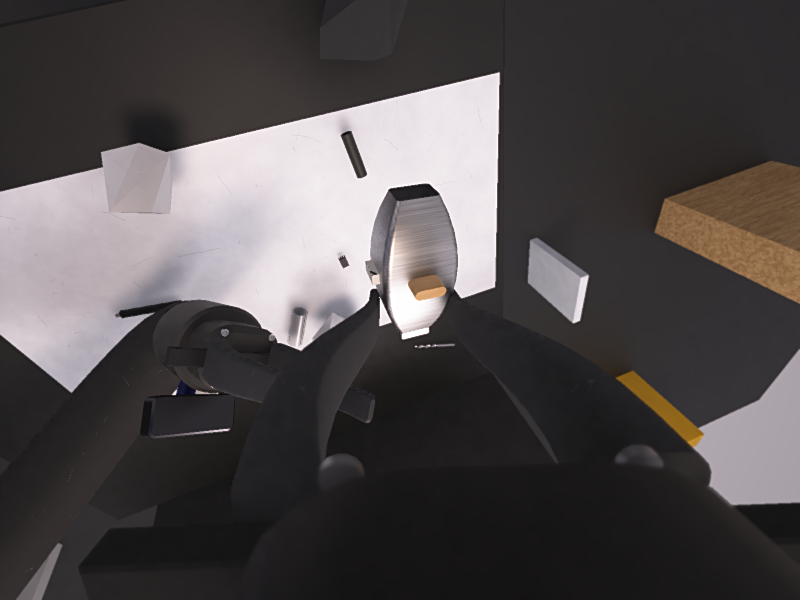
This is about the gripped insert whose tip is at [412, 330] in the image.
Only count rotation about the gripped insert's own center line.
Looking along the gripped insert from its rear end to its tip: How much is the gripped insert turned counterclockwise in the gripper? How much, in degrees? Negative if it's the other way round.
16
